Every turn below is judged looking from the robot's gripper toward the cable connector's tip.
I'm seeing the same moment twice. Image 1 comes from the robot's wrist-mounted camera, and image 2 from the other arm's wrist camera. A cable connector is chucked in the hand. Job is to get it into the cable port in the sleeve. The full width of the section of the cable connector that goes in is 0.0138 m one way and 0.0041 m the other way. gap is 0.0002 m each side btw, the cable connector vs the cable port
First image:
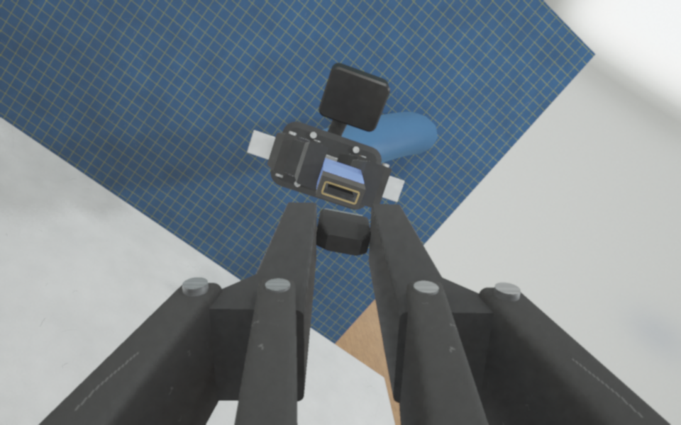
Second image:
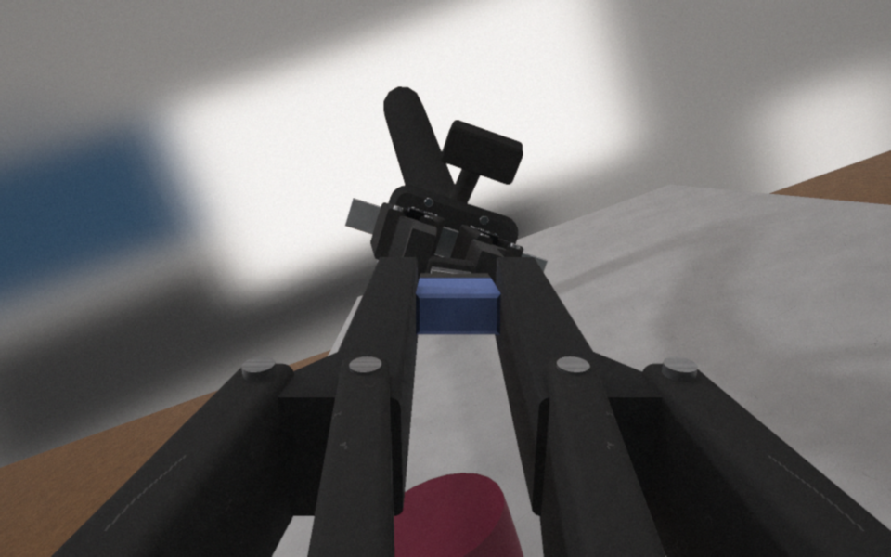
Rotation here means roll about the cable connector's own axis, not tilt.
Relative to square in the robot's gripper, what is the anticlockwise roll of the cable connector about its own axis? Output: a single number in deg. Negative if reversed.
-9.9
